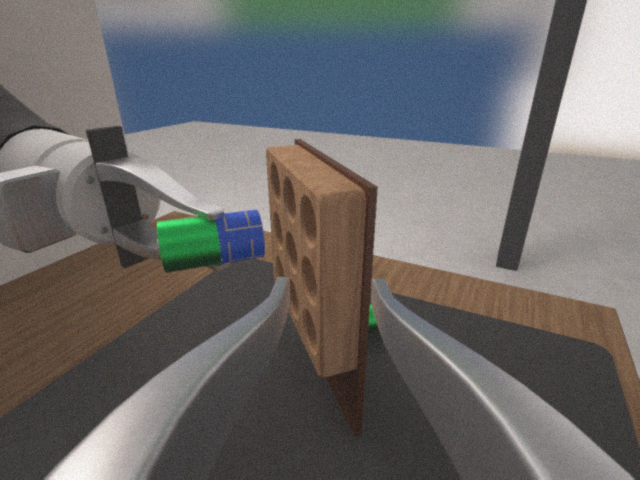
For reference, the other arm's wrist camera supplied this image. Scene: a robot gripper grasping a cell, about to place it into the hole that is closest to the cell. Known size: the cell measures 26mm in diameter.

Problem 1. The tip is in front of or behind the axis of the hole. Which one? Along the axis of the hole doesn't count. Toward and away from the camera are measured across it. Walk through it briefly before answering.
Tip at (260, 233), hole at (307, 221)
Gap along the axis ≈ 25.7 mm
Pushed straight in, it lands at (305, 226)
Its miss has a component of 2.6 px away from the viewer
Scale that way ≈ 0.5 px/mm
Offset = 2.6 / 0.5 = 5.2 mm
Answer: Behind
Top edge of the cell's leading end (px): (256, 209)
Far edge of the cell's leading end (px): (256, 233)
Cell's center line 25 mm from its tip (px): (212, 240)
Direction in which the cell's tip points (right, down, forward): [0.94, -0.15, 0.30]
